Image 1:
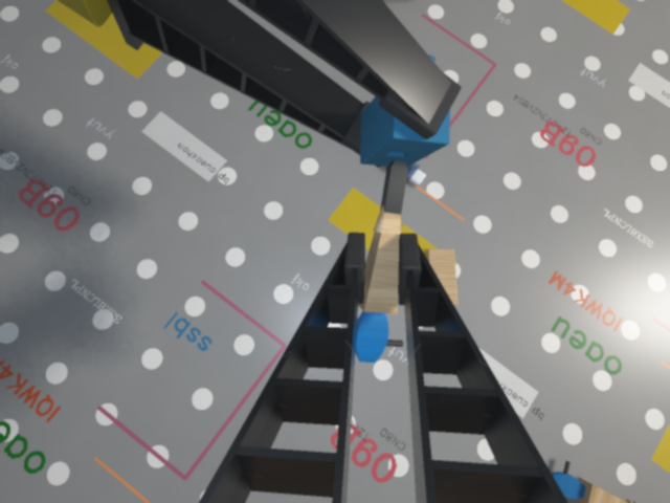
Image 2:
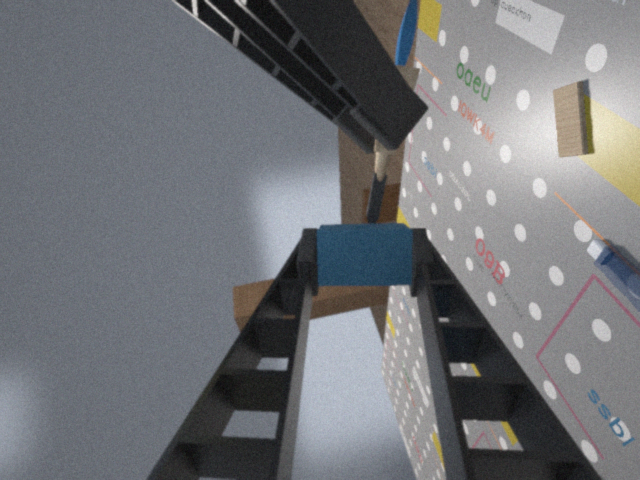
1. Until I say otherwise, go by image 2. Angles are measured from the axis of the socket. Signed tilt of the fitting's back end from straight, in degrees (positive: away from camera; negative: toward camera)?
-4°

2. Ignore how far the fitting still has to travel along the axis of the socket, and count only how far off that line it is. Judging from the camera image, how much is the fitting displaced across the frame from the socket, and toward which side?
3.1 mm toward the right

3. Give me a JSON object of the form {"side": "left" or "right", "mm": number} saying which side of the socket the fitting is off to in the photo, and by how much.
{"side": "right", "mm": 3.1}

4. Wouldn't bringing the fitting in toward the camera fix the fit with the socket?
Yes

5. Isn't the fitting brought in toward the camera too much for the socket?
No

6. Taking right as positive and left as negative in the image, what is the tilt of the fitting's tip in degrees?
-11°
